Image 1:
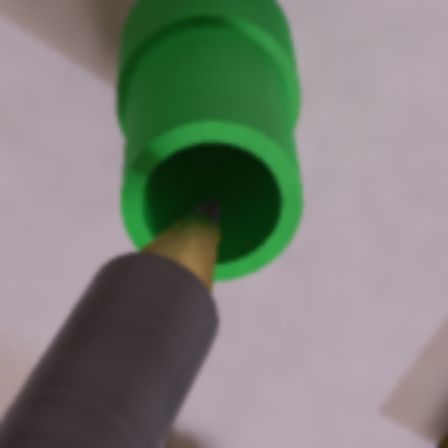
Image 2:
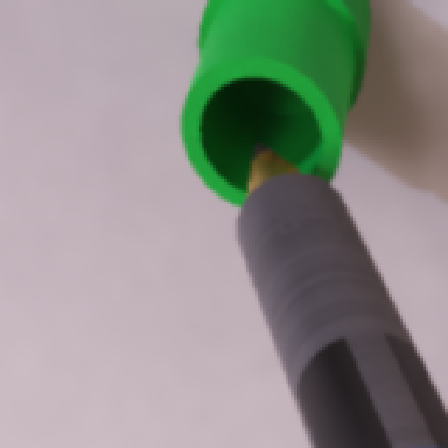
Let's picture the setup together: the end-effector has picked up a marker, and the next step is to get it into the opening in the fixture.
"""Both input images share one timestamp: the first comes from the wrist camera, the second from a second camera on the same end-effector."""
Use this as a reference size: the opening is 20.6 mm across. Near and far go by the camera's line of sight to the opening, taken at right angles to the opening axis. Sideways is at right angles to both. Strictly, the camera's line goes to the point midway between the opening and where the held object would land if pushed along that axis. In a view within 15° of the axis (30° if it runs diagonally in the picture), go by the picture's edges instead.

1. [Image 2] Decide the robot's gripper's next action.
Swing the marker's rear end 16° to the left and 6° away from the viewer, pivoting on its leading end. Then slide it straight in.
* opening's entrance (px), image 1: (211, 205)
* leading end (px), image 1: (213, 205)
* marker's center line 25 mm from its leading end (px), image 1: (160, 299)
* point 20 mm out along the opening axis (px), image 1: (214, 281)
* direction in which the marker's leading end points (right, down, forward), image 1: [0.30, -0.57, 0.76]
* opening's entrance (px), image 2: (261, 139)
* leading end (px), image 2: (259, 148)
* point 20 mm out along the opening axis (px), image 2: (246, 198)
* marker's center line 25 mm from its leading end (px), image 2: (290, 220)
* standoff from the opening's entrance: 1 mm
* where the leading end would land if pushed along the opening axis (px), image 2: (260, 144)
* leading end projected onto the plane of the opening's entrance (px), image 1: (213, 200)
